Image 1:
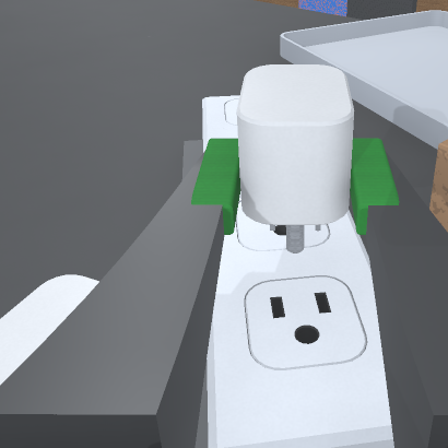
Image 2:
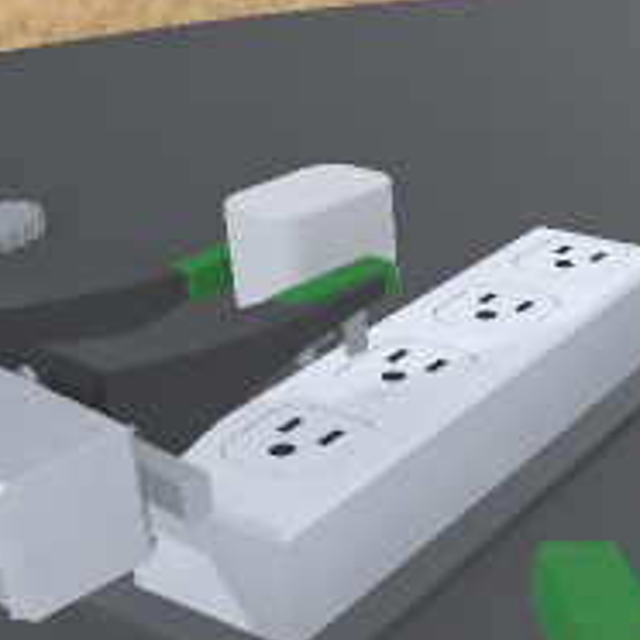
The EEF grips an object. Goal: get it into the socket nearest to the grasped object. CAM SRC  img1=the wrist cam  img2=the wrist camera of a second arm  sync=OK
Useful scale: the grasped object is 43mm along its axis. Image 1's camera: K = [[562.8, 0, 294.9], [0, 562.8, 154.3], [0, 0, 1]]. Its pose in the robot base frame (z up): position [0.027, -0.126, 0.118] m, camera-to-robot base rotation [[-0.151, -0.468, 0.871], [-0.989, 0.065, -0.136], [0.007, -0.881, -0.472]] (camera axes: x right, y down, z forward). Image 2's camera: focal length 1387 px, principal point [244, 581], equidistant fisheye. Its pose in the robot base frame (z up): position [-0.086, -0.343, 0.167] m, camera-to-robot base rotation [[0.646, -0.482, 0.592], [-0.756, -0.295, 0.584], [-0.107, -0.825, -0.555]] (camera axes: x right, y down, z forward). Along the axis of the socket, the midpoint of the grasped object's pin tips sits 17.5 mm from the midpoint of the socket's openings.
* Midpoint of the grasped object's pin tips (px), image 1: [295, 235]
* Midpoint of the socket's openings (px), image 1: [303, 318]
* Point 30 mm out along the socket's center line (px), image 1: [304, 226]
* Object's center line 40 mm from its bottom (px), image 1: [295, 101]
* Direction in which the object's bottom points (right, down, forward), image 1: [0.00, 0.88, 0.48]
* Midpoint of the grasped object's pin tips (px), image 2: [324, 354]
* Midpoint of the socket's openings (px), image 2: [297, 439]
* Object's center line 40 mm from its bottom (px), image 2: [309, 201]
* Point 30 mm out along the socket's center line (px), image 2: [286, 328]
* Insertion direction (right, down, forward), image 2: [0.11, 0.83, 0.55]
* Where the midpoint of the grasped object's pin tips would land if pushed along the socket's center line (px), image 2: [329, 417]
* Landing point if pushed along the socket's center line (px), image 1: [294, 284]
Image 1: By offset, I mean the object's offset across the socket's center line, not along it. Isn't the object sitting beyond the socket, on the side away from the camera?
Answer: Yes
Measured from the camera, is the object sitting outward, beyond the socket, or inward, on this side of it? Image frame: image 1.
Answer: Outward
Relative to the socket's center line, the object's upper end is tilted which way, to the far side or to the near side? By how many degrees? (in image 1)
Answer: 0°
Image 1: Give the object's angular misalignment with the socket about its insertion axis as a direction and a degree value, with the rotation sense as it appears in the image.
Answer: clockwise 9 deg
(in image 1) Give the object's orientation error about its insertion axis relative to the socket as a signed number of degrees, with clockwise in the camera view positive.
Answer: 9°
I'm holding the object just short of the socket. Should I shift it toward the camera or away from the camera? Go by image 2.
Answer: I should shift it toward the camera.
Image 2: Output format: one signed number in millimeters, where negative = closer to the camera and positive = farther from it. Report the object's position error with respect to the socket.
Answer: 10
